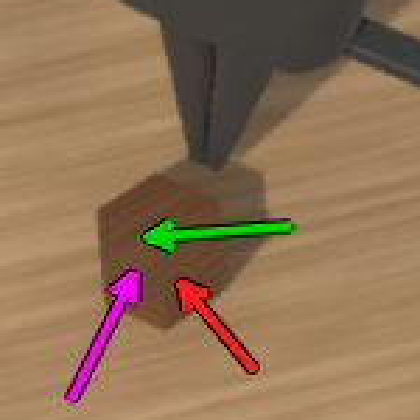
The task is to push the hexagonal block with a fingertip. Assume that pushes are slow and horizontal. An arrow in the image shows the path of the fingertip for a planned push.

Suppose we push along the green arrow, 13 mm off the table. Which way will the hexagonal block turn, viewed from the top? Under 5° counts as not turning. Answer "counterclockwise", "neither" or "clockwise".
counterclockwise
